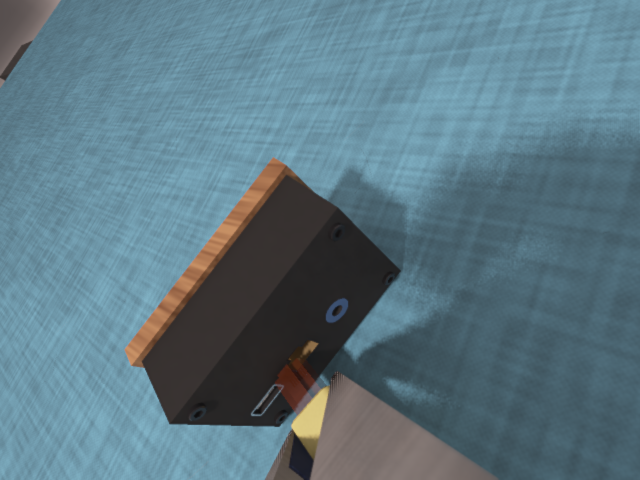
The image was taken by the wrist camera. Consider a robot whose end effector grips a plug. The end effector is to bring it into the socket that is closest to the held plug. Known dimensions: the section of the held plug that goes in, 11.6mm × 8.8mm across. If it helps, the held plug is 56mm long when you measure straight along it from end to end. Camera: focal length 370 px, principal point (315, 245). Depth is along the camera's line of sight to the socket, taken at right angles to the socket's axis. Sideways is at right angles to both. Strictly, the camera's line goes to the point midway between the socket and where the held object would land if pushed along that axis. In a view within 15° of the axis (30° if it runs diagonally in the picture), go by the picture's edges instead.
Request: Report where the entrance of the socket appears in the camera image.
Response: (302, 355)

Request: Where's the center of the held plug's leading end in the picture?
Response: (290, 370)

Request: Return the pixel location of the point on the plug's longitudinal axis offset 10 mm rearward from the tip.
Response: (307, 393)

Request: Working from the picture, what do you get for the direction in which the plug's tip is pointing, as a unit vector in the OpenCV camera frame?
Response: [-0.60, -0.55, 0.58]

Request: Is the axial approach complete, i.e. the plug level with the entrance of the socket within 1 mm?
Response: Yes

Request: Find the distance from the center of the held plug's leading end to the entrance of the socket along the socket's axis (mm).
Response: 0.7 mm

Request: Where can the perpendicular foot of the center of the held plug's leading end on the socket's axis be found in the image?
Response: (303, 356)

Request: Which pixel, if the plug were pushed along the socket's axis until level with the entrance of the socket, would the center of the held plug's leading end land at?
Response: (289, 369)

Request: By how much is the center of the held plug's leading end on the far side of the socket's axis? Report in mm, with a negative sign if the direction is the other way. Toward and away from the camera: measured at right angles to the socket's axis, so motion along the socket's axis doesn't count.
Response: 0.8

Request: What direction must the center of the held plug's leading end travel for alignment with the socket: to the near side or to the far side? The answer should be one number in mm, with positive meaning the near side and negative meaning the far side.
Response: 0.8

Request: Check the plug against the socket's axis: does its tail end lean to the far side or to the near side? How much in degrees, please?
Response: Far side, 5.1°

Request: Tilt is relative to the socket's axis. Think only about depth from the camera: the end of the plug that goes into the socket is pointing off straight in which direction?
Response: Toward the camera
